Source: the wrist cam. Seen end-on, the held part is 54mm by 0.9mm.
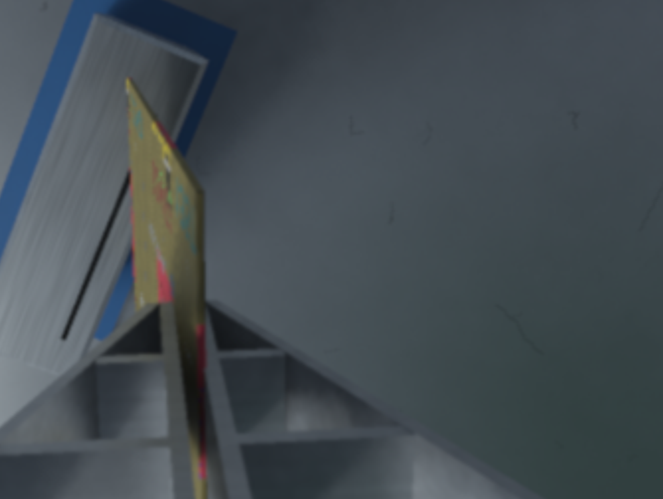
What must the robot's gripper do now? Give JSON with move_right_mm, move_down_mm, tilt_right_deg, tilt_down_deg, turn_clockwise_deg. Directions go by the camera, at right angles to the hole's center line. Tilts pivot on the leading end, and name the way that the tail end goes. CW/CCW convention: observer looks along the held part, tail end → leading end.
{"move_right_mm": -5.7, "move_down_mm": 6.5, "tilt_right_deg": -5, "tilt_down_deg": -3, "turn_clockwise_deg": 24}
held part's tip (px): [133, 207]
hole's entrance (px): [107, 230]
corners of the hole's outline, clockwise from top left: [150, 116], [156, 118], [67, 337], [61, 335]
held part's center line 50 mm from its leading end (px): [162, 304]
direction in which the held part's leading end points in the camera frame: [-0.14, -0.27, 0.95]
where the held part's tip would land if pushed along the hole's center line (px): [133, 200]
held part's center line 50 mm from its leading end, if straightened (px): [130, 289]
